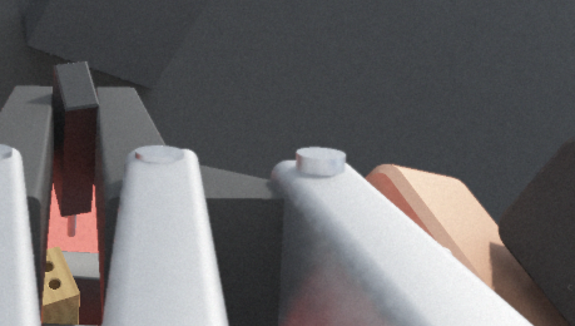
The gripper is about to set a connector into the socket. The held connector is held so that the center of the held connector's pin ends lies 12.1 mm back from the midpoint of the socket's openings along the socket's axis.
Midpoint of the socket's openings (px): [50, 275]
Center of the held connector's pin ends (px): [68, 223]
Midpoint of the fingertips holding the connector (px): [74, 134]
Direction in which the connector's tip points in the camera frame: [-0.06, 0.67, 0.74]
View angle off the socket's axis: 35 deg
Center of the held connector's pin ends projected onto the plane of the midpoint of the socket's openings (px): [68, 270]
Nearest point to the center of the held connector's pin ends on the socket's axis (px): [50, 228]

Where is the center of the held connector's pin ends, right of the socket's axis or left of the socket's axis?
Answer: Right

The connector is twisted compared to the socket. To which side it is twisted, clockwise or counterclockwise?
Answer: Clockwise

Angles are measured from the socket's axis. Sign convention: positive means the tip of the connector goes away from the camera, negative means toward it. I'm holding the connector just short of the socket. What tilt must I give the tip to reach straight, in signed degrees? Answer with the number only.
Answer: -3

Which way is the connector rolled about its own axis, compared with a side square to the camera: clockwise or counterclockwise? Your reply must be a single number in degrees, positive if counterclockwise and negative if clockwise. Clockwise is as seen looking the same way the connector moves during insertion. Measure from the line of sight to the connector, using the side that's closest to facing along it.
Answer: 14

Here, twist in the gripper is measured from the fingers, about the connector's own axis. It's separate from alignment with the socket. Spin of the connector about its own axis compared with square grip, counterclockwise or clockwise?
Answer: Counterclockwise

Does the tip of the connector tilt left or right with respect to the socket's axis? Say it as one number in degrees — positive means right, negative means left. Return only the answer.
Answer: -1
